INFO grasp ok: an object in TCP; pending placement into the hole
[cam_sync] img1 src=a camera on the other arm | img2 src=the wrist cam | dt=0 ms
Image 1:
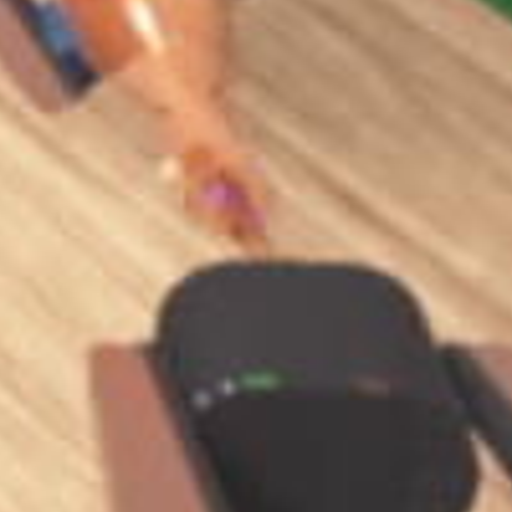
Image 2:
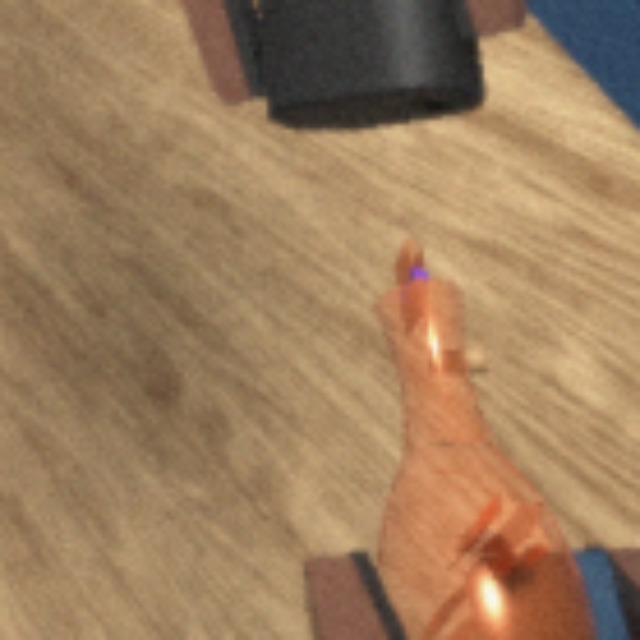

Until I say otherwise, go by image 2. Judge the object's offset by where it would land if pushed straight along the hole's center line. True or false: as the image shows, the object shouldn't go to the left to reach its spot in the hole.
True
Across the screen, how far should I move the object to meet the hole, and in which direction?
4.6 mm to the right
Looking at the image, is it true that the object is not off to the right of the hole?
Yes
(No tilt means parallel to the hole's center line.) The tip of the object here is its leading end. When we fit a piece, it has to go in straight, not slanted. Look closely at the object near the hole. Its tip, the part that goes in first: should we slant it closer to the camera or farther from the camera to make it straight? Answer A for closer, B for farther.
A
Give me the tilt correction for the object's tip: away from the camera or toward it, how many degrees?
Toward the camera, 16°
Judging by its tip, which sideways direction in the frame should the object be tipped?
Right
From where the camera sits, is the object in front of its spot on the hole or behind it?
behind
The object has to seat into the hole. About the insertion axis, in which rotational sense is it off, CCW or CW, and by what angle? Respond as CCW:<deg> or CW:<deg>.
CW:38
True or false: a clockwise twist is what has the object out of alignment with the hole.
True
